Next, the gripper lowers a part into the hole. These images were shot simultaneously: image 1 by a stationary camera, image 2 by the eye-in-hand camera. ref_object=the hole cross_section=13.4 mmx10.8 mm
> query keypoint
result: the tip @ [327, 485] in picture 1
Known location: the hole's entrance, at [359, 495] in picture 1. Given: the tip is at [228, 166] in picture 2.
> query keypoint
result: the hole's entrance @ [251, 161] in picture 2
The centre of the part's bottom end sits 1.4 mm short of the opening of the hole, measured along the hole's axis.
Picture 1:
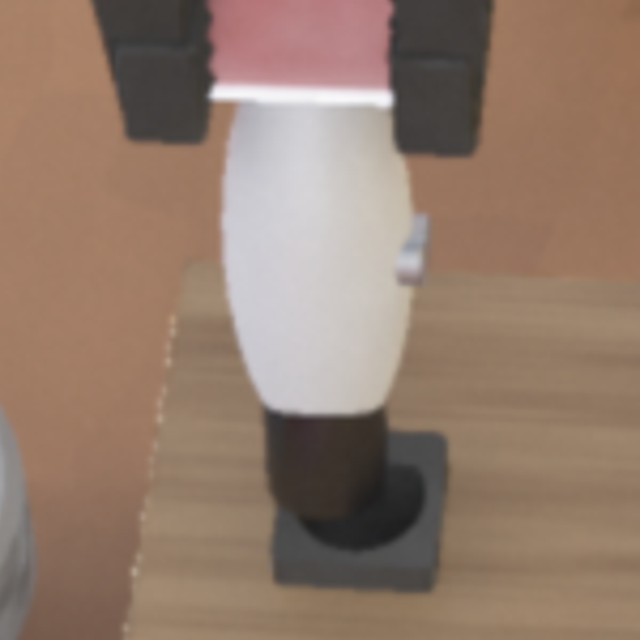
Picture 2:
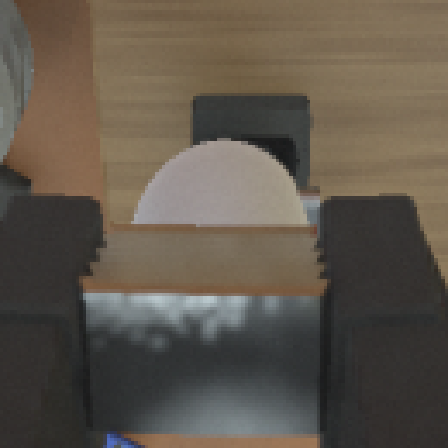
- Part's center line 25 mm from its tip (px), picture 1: [319, 276]
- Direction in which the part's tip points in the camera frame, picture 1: [0.01, 0.87, 0.49]
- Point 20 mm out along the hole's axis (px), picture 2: [252, 249]
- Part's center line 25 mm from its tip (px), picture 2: [222, 216]
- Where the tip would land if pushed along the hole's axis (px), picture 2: [229, 161]
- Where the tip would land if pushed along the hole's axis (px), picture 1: [328, 493]

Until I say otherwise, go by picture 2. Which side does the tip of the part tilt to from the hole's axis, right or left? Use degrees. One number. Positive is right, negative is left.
+1

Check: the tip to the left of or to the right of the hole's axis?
Left

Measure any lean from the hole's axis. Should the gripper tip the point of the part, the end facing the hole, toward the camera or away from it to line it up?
Toward the camera

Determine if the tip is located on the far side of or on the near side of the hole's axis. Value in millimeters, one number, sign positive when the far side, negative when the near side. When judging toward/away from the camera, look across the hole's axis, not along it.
-0.1

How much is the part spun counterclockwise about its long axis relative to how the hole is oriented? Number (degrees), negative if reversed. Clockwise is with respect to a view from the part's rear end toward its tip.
0

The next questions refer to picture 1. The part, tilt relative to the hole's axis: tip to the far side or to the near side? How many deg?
20° to the near side

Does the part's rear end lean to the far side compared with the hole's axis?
Yes

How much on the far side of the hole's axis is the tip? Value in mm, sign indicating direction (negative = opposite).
+0.7

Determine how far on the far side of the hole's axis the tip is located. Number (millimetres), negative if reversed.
+0.7
